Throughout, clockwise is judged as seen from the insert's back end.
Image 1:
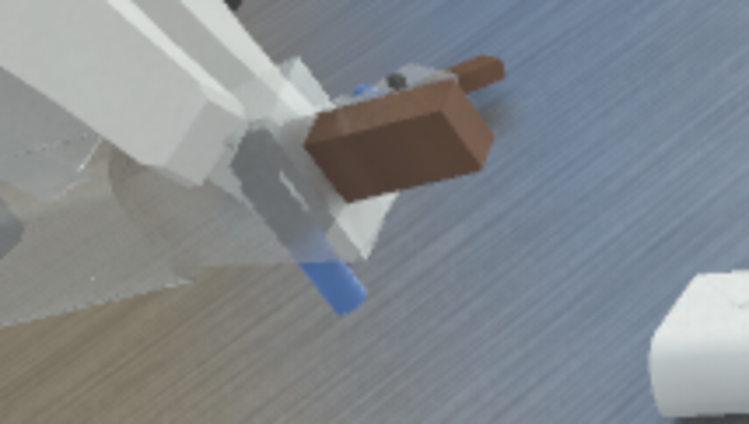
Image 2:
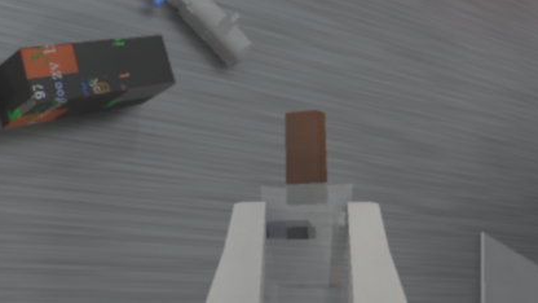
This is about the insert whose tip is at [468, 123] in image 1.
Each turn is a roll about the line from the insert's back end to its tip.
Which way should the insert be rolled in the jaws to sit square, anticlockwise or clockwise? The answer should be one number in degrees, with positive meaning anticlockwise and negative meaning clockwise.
-25
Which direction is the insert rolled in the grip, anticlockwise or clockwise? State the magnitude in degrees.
anticlockwise, 25°
